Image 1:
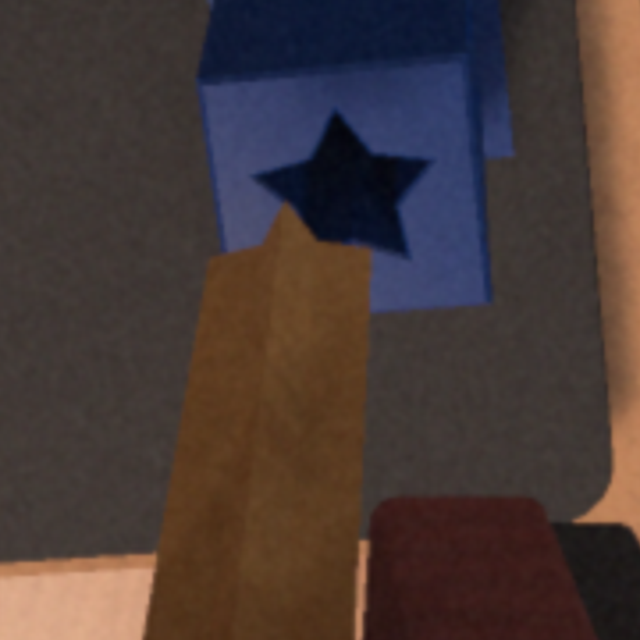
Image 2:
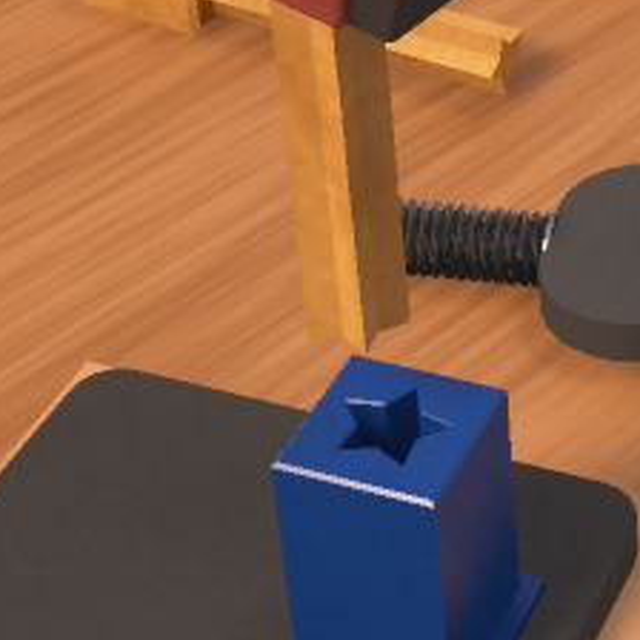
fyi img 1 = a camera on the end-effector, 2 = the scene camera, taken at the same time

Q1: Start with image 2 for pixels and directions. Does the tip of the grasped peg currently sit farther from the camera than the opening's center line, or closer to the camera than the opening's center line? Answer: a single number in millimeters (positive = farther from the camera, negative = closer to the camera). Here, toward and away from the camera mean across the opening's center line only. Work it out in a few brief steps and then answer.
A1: Image 2: leading end at (357, 320), opening at (390, 424)
Image 1: leading end at (292, 276), opening at (346, 195)
Let g be the gap along the axis, d the offset away from image 2's camera, and s the offset to the right in image 2
s ≈ -2.1 mm
In image 2 it looks 9.7 mm out along the axis: 0.76 g + 0.66 d = 9.7
In image 1 it looks 4.9 mm out along the axis: 0.43 g - 0.7 d - 0.57 s = 4.9
Solving: g = 11.3 mm, d = 1.7 mm
Answer: 1.7
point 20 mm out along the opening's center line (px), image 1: (335, 354)
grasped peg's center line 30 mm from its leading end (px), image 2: (328, 44)
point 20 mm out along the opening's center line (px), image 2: (374, 254)
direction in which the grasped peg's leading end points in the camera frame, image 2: [0.03, 0.84, 0.54]
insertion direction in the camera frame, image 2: [0.03, 0.84, 0.54]
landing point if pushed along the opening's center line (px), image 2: (367, 415)
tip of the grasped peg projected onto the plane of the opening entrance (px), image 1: (301, 191)
